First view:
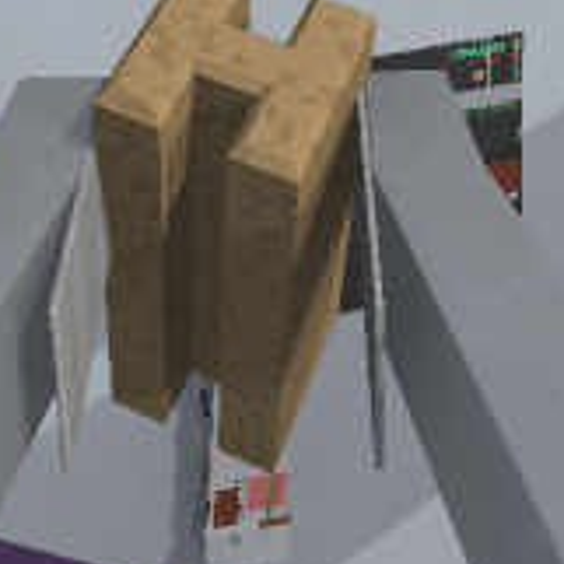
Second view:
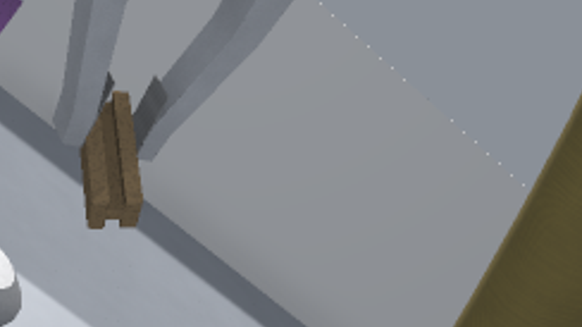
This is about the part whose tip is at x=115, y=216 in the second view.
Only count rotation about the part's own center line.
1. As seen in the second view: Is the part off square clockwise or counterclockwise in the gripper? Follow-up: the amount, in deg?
counterclockwise, 23°
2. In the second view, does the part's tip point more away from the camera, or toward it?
toward
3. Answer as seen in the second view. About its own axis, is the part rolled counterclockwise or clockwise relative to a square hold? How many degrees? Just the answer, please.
counterclockwise, 23°
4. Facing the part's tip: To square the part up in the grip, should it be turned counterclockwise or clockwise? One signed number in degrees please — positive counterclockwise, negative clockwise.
-23
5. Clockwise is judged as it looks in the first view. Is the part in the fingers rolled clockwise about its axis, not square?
yes
